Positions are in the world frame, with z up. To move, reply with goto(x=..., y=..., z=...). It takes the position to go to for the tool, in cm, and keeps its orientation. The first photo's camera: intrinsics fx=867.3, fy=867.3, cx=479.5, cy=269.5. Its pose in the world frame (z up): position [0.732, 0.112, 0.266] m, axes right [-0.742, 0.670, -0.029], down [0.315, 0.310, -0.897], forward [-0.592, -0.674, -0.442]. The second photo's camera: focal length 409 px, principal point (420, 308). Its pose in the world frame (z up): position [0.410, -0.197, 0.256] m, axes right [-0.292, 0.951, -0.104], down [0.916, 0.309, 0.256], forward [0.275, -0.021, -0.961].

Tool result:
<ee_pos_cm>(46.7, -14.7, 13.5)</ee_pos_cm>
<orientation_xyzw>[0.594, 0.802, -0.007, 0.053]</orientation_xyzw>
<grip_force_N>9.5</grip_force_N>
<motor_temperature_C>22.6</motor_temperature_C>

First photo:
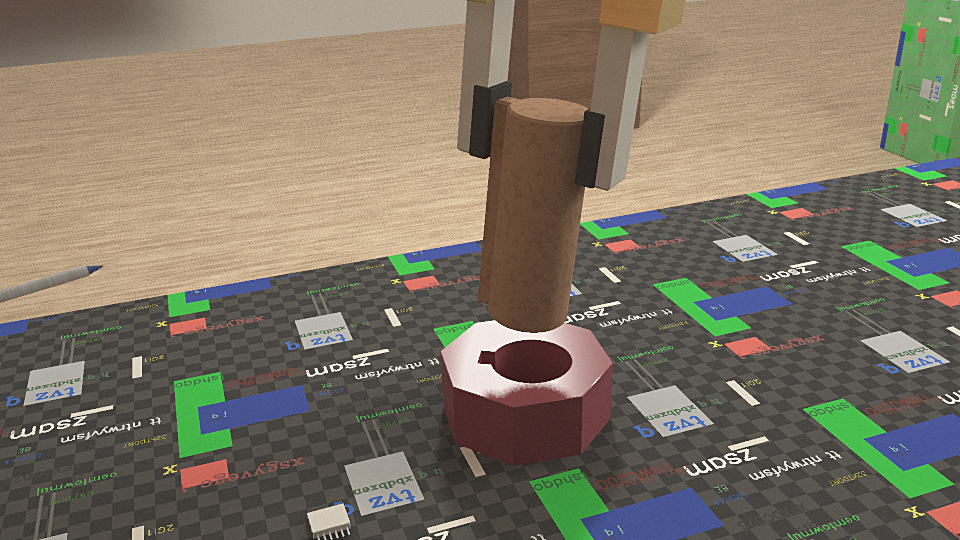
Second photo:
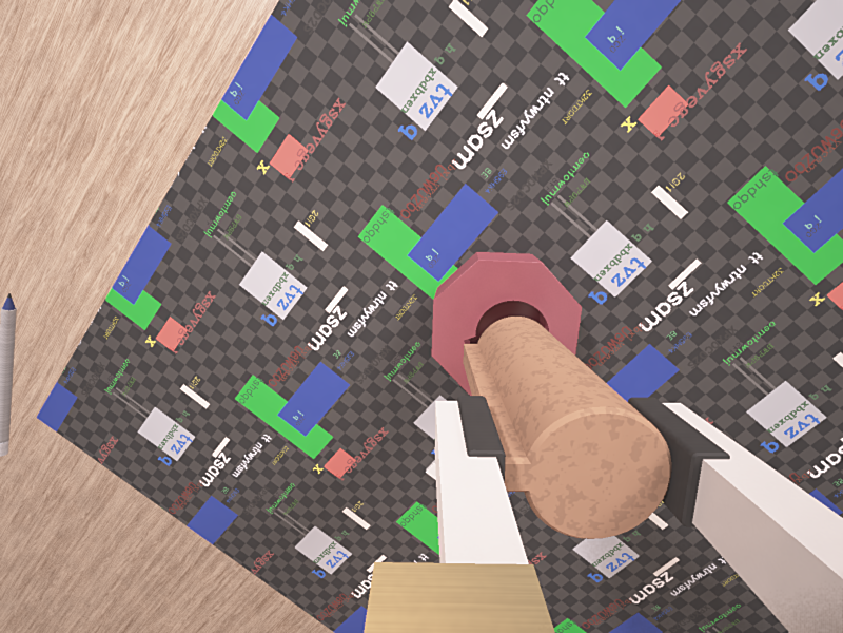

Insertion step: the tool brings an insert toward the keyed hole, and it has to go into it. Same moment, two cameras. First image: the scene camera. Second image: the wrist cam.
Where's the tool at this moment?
(46.7, -14.7, 13.5)

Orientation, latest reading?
[0.594, 0.802, -0.007, 0.053]
